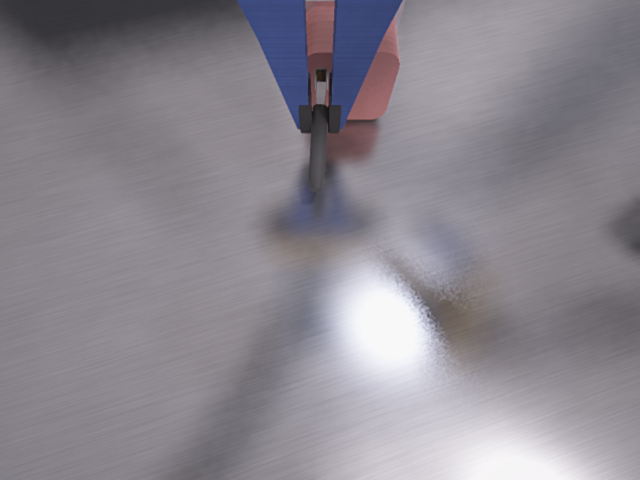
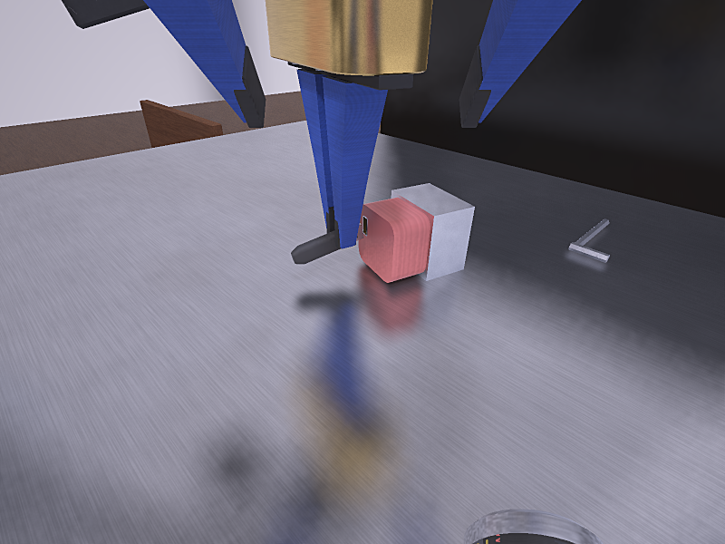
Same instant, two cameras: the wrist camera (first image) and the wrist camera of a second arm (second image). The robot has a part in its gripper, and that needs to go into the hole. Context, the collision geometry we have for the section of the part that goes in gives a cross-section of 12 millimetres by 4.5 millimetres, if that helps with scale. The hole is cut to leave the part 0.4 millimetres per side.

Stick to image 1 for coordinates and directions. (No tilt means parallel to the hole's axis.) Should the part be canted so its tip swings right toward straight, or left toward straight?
Left

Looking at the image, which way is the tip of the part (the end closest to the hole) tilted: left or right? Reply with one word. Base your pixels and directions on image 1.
right

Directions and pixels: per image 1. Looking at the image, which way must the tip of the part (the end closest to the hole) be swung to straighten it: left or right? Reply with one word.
left

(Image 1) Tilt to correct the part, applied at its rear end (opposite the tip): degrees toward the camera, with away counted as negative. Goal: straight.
13°

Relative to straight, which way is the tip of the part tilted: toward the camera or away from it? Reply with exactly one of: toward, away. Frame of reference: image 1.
toward

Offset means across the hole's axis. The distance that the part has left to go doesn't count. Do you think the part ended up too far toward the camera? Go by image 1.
No

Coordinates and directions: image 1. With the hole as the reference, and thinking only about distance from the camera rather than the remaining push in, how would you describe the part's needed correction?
Closer to the camera
